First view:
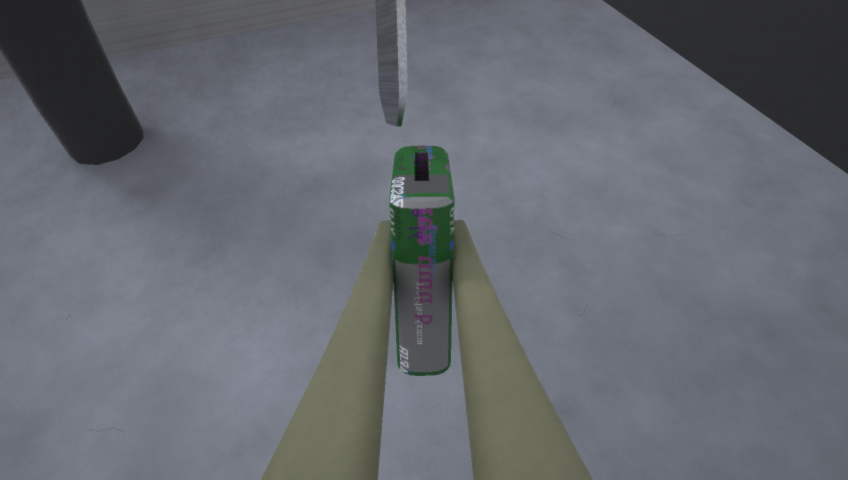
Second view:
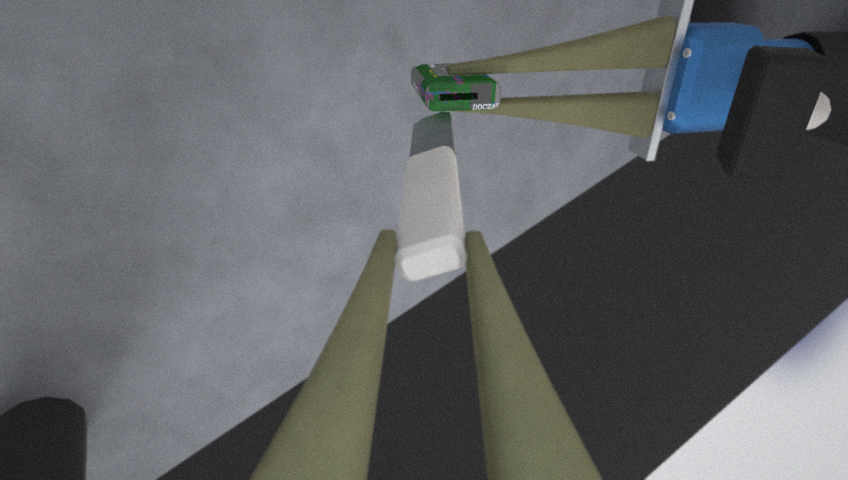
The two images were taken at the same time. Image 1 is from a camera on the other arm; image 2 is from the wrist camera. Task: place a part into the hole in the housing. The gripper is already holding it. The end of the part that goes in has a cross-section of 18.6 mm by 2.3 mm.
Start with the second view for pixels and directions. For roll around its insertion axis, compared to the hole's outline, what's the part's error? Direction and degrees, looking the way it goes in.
Counterclockwise 20°

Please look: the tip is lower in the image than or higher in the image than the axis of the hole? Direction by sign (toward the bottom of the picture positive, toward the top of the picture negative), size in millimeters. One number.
+7.4

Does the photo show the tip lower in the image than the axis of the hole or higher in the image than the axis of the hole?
lower

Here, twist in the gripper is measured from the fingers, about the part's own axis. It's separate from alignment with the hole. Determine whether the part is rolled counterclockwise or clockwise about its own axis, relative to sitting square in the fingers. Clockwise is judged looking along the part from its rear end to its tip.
counterclockwise

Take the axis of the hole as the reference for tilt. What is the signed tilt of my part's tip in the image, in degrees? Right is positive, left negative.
11°

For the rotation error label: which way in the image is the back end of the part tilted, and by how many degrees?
Left, 11°

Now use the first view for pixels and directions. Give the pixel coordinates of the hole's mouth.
(421, 165)

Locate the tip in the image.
(393, 124)

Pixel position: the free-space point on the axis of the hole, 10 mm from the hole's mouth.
(421, 126)

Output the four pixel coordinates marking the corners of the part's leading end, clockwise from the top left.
(386, 123), (390, 123), (401, 126), (397, 126)

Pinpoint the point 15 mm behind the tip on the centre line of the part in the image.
(391, 66)

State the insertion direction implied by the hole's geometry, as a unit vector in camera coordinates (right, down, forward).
[0.01, 0.87, 0.49]

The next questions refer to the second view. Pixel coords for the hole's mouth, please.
(458, 96)

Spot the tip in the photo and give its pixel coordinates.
(432, 116)

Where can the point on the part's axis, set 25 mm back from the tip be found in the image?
(432, 131)

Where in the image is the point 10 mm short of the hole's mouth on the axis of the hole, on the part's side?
(463, 101)

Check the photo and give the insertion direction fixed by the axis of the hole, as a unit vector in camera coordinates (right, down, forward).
[-0.17, -0.49, 0.86]

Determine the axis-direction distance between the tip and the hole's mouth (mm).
6.3

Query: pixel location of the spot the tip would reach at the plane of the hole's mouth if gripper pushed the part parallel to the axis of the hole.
(430, 112)

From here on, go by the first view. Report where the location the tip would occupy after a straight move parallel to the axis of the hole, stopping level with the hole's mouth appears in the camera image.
(394, 147)

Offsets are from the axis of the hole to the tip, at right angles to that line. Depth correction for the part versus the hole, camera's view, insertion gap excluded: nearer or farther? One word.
nearer

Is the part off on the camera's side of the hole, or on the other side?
the other side
